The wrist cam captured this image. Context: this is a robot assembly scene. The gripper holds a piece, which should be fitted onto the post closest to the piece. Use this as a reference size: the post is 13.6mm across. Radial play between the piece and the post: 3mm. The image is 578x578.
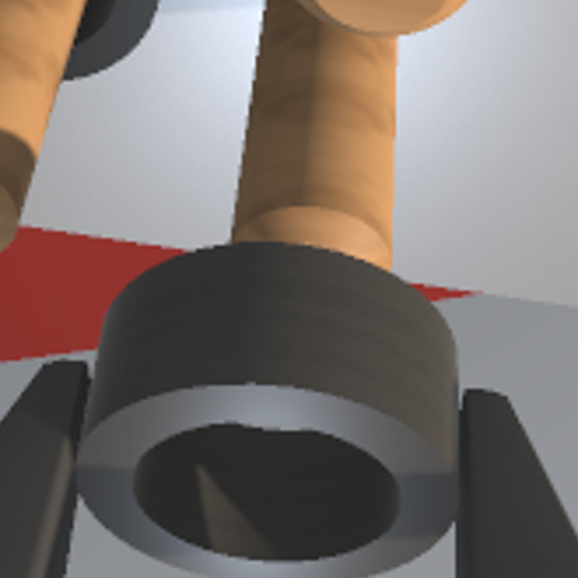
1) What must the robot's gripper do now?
It's lined up and straight, so push it straight on.
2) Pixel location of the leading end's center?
(278, 359)
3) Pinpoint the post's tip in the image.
(308, 281)
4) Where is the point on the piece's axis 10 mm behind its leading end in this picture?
(268, 468)
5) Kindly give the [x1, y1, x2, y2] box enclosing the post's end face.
[250, 242, 366, 318]
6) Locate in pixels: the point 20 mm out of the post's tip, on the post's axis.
(291, 491)
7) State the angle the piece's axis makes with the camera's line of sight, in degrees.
53°
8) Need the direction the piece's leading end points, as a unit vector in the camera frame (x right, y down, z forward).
[0.04, -0.75, 0.66]
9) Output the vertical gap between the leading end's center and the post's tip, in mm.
8.2 mm
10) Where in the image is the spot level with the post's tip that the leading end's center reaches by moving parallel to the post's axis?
(286, 279)
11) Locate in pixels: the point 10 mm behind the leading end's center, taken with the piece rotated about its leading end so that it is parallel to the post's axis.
(268, 468)
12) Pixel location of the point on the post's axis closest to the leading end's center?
(301, 362)
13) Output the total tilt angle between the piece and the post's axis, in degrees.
0°
